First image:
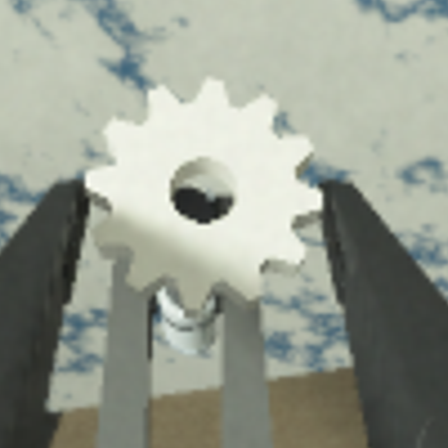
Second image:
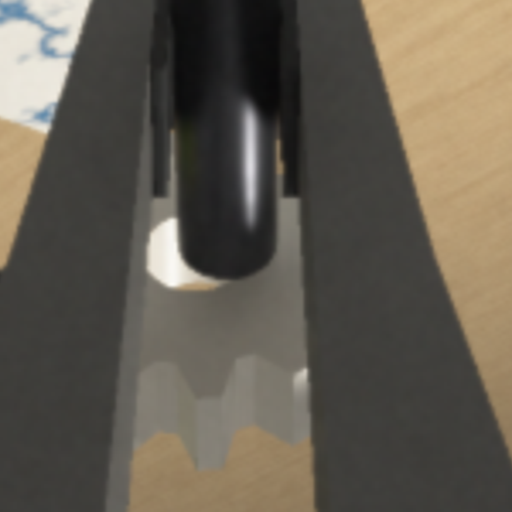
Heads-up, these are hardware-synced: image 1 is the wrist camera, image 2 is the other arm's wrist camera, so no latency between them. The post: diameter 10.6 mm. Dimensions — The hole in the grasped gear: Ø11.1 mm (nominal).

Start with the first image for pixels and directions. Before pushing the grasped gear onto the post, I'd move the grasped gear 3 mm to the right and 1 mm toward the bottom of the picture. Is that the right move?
No. That move goes the wrong way. Shift the grasped gear 3 mm to the left and 1 mm toward the bottom of the picture. Then guide it straight on.
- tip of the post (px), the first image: (183, 215)
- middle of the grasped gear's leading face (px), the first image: (203, 206)
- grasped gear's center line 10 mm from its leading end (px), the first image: (203, 190)
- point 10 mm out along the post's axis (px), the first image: (182, 199)
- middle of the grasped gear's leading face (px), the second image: (195, 251)
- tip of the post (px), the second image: (227, 242)
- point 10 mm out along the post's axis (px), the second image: (227, 311)
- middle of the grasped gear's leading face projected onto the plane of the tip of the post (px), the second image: (195, 235)
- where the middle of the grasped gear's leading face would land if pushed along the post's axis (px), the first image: (203, 210)
